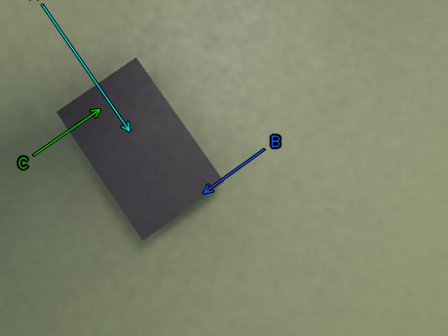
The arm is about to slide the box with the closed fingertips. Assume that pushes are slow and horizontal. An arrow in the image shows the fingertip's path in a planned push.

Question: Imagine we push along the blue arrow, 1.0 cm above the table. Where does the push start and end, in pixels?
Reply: From (264, 149) to (204, 192)

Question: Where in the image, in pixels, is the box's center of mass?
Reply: (143, 147)

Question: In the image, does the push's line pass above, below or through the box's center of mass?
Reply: Below it

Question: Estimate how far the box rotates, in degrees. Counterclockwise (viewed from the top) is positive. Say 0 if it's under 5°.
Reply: -27
